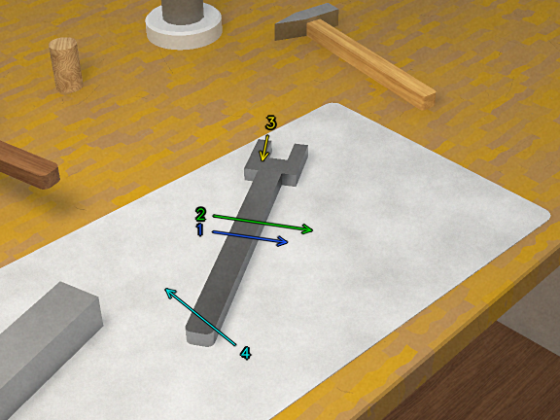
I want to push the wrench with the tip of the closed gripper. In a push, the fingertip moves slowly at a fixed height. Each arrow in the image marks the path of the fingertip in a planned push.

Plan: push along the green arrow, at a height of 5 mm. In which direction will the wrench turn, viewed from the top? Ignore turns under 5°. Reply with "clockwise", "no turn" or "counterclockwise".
clockwise
